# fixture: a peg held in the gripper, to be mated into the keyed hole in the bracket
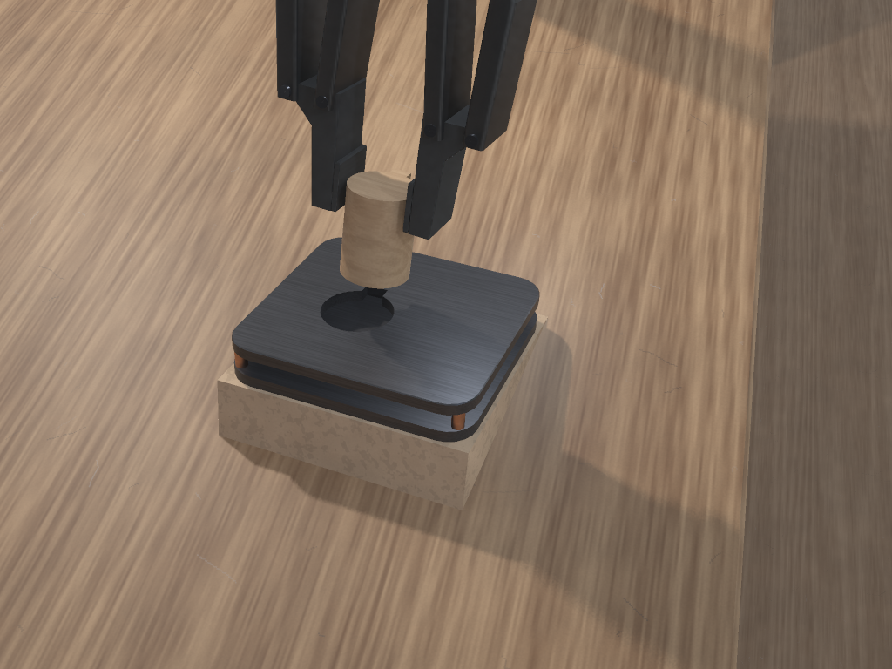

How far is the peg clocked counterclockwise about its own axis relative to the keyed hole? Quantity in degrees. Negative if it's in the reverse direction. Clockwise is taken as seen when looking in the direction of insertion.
0

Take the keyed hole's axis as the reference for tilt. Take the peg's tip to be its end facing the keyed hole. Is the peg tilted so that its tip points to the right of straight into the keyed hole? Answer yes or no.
no

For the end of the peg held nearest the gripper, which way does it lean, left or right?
right

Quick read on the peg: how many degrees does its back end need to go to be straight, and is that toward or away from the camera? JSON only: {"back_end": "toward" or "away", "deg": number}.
{"back_end": "toward", "deg": 3}
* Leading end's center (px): (374, 271)
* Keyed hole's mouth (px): (357, 310)
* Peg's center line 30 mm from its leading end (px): (381, 200)

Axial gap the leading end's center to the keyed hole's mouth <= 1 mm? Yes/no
No
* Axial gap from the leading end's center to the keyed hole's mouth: 19.0 mm
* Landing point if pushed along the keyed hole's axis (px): (374, 312)
